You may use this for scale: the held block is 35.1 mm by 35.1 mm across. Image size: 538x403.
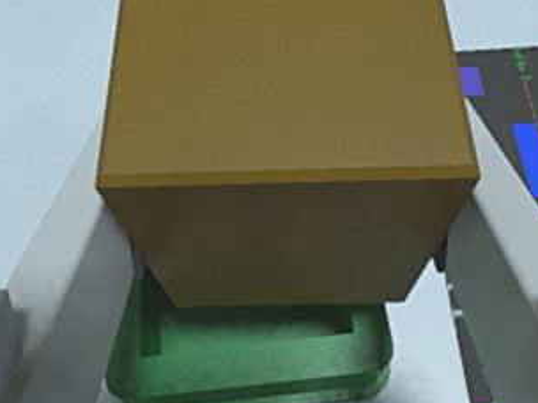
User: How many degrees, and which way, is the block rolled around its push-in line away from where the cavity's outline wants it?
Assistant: 5° clockwise.
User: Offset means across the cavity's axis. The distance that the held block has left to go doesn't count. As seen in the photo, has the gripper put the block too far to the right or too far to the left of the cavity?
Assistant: It has put it too far to the right.
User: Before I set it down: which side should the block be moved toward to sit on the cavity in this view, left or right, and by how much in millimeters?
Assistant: Left, 9 millimeters
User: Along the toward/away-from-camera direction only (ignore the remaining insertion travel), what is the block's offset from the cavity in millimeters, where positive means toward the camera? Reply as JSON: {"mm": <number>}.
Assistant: {"mm": -2}
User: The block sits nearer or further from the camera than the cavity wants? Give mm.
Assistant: Further, 2 mm.
